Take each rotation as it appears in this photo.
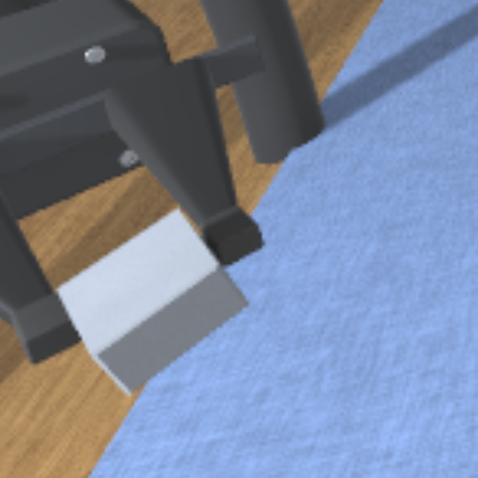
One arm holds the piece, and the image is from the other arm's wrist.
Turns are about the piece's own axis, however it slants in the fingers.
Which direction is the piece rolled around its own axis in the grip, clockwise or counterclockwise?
counterclockwise
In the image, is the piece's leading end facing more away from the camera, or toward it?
toward
